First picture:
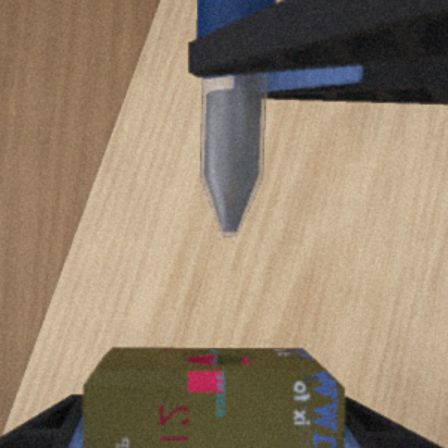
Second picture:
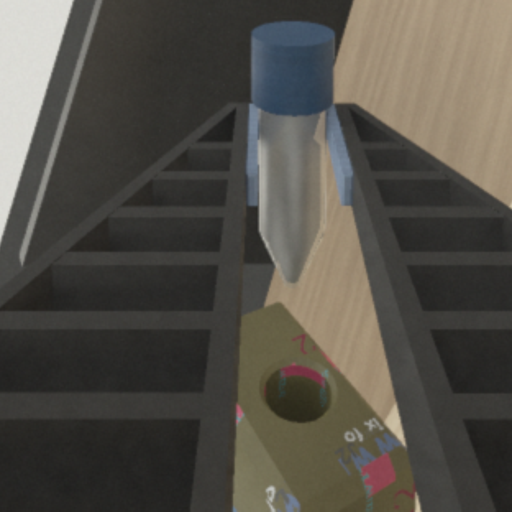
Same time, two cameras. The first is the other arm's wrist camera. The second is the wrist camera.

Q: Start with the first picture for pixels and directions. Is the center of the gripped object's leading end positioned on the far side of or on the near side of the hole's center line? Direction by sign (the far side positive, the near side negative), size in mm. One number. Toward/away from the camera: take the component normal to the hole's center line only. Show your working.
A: The first picture: tip at [229, 236], hole at [218, 356]
The second picture: tip at [291, 282], hole at [298, 387]
Let g be the gap along the axis, d the offset away from the first picture's camera, and s the offset to the right in the first picture
s ≈ 1.9 mm
In the first picture it looks 22.5 mm out along the axis: 0.98 g + 0.21 d = 22.5
In the second picture it looks -1.7 mm across the axis (right is positive): 0.86 d + 0.51 s = -1.7
Solving: g = 23.6 mm, d = -3.1 mm
Answer: -3.1

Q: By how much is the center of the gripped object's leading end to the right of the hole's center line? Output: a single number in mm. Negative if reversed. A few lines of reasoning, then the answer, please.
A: Tip at [229, 236], hole at [218, 356]
Gap along the axis ≈ 23.7 mm
Pushed straight in, it lands at [228, 360]
Its miss has a component of 9.9 px right
Scale that way ≈ 5.18 px/mm
Offset = 9.9 / 5.18 = 1.9 mm
Answer: 1.9

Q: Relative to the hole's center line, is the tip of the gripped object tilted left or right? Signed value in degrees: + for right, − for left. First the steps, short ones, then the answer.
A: Tip at [229, 236]
30 mm back along its center line: [234, 74]
If it were straight, that would be at [230, 76]
The difference has a component of 3.9 px right
At about 5.39 px/mm, that's 3.9 / 5.39 = 0.7 mm
Its rear end leans asin(0.7 / 30) = 1° that way, so its tip points left
Answer: -1

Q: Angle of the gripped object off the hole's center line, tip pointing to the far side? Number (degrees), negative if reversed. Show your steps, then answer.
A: If it were straight, the gripped object would be seen about 90° from end-on
It's seen about 88° from end-on
Its rear end leans 90 - 88 = 2° to the near side, so its tip points to the far side
Answer: 2
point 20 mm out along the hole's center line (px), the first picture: [219, 255]
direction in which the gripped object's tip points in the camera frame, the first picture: [-0.02, 1.00, 0.07]
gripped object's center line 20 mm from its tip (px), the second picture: [292, 180]
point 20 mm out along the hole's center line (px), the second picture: [300, 289]
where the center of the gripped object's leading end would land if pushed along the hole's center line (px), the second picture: [289, 401]

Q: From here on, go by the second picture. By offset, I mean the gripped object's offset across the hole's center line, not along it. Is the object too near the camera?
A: Yes

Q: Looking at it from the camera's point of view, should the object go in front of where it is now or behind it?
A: behind
